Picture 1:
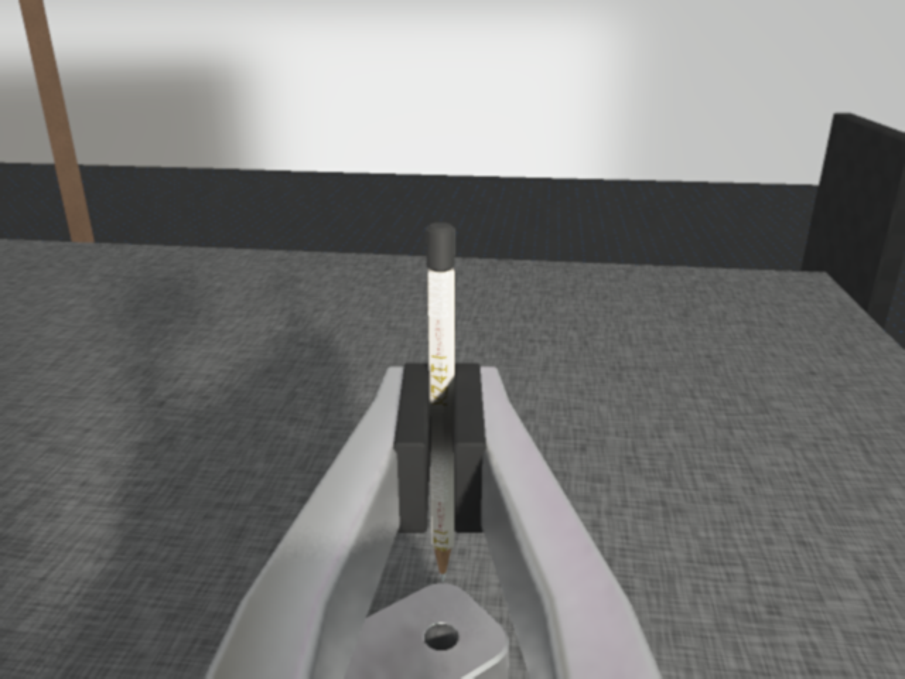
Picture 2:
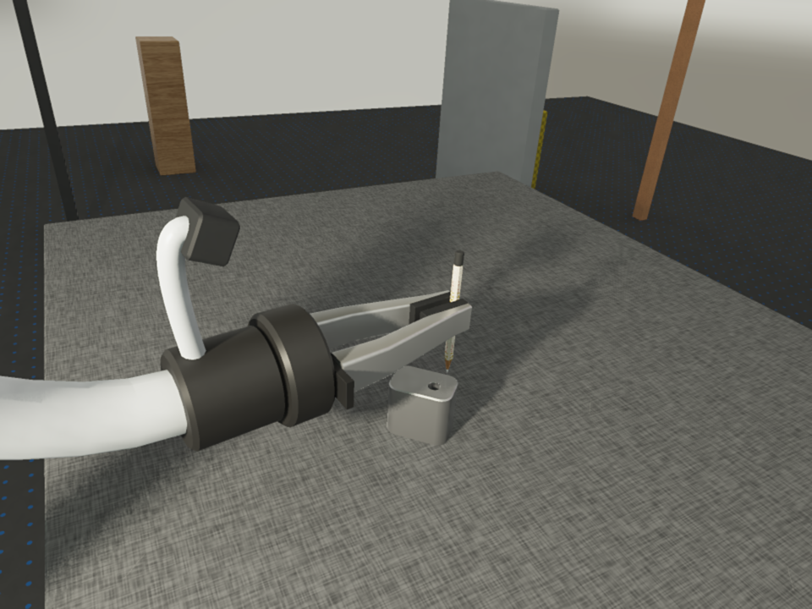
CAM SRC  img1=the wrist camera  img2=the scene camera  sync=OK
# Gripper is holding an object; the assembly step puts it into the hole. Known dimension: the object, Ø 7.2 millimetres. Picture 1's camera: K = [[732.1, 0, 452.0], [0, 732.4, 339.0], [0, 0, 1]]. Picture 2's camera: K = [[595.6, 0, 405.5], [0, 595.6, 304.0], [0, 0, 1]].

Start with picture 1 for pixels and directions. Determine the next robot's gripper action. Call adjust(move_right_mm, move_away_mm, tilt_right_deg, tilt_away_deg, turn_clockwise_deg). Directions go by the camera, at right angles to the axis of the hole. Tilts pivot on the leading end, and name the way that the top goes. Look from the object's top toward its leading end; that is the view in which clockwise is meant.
adjust(-0.6, -12.4, 0, 0, 0)
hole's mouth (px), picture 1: (441, 636)
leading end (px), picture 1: (442, 581)
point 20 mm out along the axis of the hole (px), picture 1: (440, 584)
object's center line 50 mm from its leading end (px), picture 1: (441, 442)
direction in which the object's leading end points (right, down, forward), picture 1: [0.00, 0.91, 0.41]
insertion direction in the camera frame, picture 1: [0.00, 0.91, 0.41]
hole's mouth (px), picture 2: (434, 386)
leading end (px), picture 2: (446, 372)
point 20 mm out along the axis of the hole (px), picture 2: (436, 366)
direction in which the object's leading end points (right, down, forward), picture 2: [-0.05, 0.87, 0.50]
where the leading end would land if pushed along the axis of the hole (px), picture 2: (446, 381)
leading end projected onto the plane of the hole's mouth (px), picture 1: (443, 605)
